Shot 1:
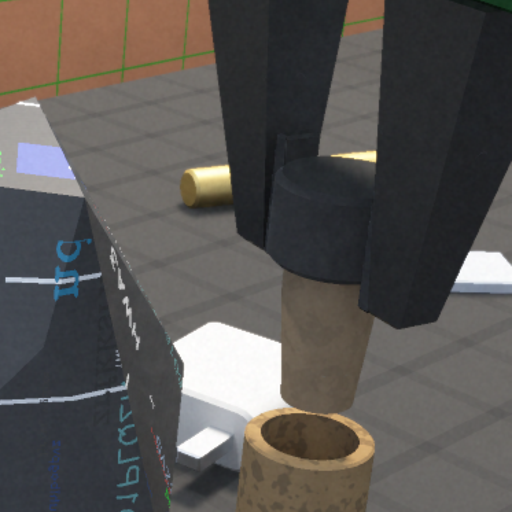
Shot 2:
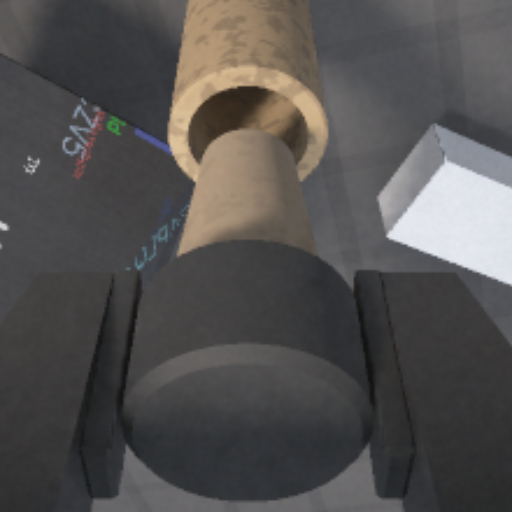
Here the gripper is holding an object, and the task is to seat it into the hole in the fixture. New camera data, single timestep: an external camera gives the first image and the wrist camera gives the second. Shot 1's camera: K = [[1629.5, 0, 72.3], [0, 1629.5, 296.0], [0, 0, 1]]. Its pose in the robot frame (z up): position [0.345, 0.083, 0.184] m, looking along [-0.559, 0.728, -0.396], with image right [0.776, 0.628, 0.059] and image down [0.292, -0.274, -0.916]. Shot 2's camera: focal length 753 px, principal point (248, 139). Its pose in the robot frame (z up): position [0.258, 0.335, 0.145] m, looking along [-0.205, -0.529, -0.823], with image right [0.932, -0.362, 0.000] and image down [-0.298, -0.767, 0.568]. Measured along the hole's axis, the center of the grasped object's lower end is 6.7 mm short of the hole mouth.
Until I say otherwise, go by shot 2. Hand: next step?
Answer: It's lined up and straight, so slide it straight in.
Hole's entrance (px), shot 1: (309, 436)
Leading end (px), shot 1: (316, 397)
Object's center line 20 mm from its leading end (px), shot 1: (332, 277)
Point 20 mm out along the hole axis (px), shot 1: (325, 318)
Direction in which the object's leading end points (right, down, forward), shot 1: [-0.06, 0.92, 0.40]
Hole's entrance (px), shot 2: (248, 138)
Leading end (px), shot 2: (248, 167)
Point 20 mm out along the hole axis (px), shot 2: (248, 246)
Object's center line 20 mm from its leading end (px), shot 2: (247, 291)
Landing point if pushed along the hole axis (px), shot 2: (248, 136)
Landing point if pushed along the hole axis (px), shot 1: (311, 435)
